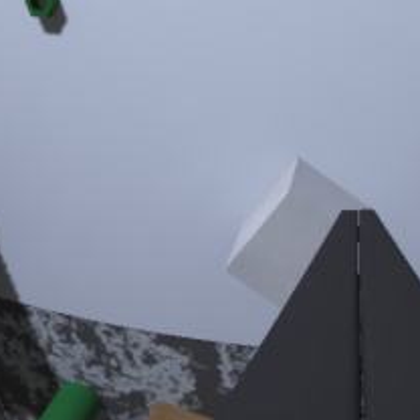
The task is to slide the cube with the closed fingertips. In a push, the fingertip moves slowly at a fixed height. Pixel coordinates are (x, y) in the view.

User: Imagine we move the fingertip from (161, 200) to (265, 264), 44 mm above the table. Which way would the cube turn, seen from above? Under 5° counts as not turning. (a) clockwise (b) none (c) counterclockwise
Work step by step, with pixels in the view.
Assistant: In the view, it goes mostly right.
The center of mass is at (305, 240). Projected to the push's height, it's at (302, 258).
The push's line passes below the center of mass.
Pushing right, below the center of mass, turns it counterclockwise.
Answer: c
